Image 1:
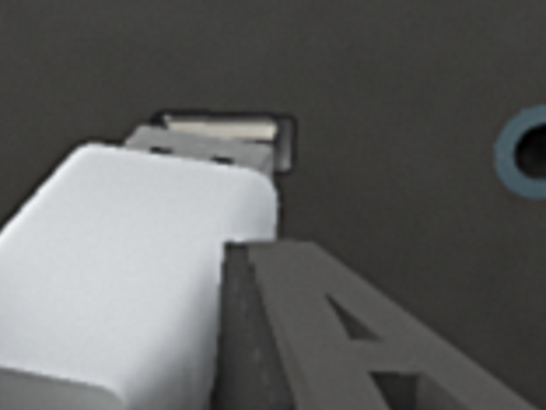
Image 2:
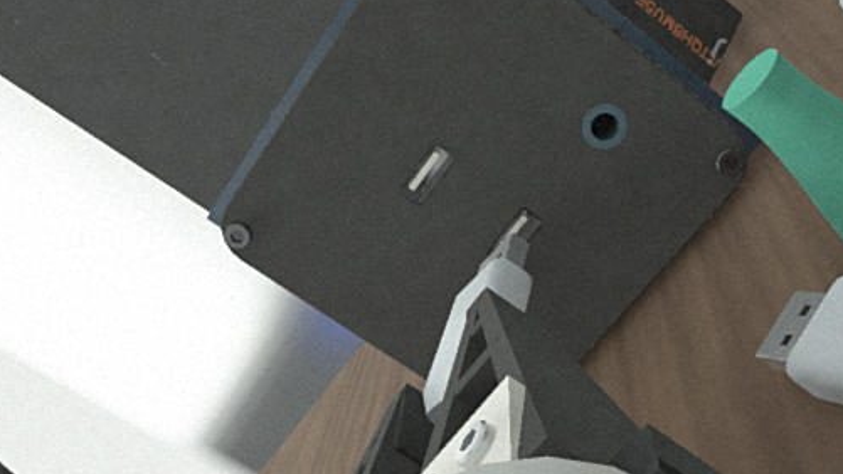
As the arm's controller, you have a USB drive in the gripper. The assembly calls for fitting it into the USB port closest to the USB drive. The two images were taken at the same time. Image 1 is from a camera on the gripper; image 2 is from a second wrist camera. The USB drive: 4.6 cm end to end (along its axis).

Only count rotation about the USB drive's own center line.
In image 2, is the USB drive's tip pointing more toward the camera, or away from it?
Away
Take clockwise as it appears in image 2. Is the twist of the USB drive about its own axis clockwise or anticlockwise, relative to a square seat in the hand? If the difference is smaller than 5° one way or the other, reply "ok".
ok
